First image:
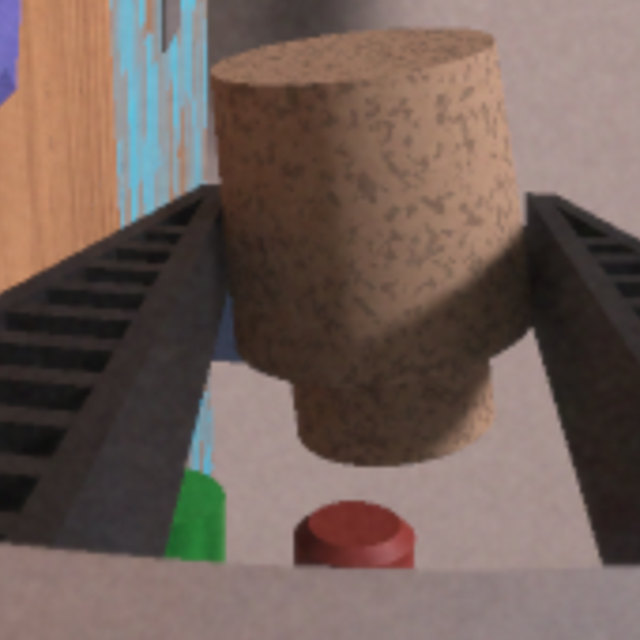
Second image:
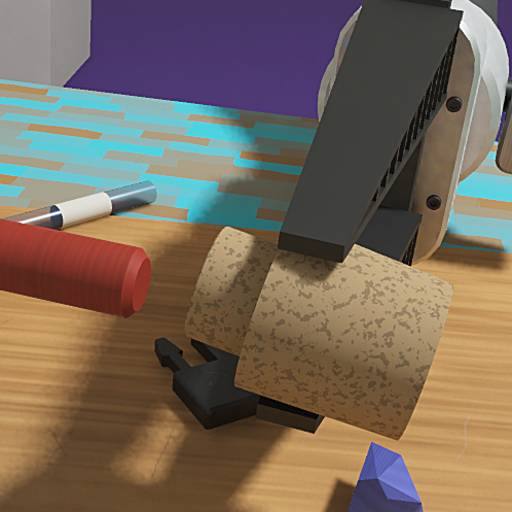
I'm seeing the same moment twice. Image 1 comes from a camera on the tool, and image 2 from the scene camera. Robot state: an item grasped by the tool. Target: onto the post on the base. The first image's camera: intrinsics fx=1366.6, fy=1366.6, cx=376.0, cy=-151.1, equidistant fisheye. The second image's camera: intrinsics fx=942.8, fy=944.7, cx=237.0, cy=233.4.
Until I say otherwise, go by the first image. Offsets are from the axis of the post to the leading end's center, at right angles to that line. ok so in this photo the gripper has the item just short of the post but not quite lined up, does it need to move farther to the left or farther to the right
farther to the left

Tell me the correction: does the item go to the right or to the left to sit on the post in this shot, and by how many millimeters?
To the left, 5.0 millimeters

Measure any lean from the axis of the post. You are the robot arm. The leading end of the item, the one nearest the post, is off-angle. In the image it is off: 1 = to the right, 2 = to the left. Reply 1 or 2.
1

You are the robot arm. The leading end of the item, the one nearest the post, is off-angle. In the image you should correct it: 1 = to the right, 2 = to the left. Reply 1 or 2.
2

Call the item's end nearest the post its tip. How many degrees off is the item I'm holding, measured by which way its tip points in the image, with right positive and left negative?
8°

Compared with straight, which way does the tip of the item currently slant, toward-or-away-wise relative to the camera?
Toward the camera

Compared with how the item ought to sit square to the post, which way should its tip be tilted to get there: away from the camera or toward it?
Away from the camera

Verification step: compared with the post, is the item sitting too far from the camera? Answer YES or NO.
YES
